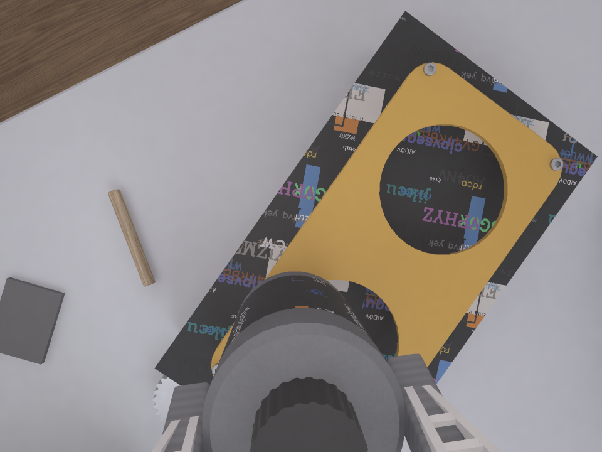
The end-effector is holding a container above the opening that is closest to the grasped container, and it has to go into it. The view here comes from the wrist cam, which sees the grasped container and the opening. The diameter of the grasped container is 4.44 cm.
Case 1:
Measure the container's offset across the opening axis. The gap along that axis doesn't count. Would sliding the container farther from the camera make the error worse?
No
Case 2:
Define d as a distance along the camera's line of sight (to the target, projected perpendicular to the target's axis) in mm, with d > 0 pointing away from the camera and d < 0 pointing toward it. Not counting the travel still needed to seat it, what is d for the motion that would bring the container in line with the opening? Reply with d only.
13.2
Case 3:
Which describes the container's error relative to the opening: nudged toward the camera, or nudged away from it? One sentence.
It's nudged toward the camera.
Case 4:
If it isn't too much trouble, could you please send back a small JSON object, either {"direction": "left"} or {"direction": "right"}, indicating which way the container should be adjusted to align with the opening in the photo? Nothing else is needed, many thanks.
{"direction": "right"}
